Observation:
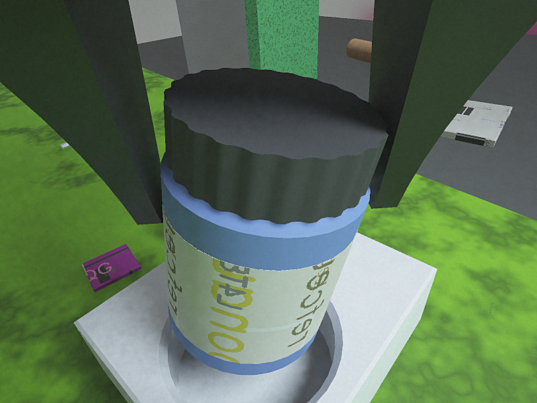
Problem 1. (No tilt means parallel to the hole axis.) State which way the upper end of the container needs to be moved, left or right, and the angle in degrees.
Left, 11 degrees

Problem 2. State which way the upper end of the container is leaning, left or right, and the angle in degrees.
Right, 11 degrees

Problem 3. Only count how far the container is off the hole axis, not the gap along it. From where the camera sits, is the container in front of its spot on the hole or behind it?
behind

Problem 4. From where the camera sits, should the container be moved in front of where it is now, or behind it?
in front

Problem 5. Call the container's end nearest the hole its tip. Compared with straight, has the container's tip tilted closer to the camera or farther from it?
Farther from the camera.

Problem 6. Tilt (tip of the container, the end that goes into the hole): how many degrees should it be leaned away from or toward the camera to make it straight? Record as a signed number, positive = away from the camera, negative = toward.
-3°

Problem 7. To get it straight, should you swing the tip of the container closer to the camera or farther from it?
closer
